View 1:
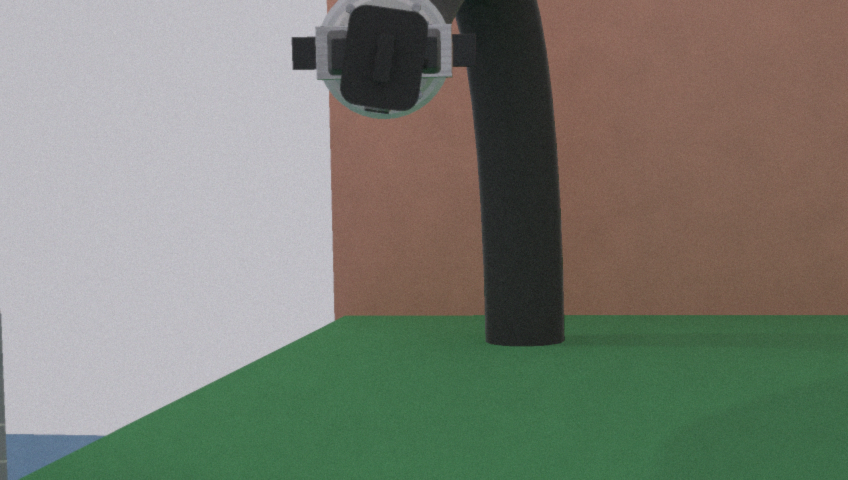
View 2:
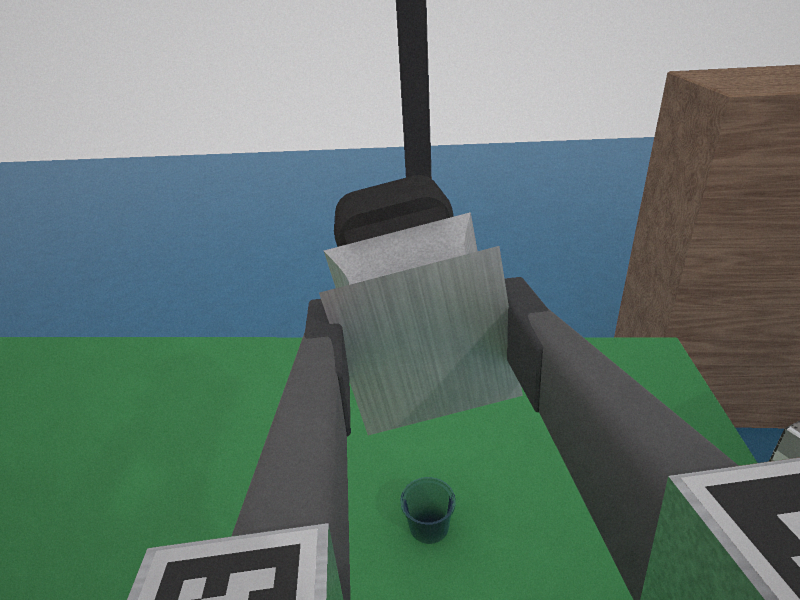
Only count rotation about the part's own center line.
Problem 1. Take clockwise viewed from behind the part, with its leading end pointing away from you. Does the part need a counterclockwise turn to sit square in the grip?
No
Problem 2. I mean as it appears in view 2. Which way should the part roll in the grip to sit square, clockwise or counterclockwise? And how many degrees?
9 deg clockwise
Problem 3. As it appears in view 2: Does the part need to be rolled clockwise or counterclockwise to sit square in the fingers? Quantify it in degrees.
9 deg clockwise
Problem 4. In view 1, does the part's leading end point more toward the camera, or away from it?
Toward
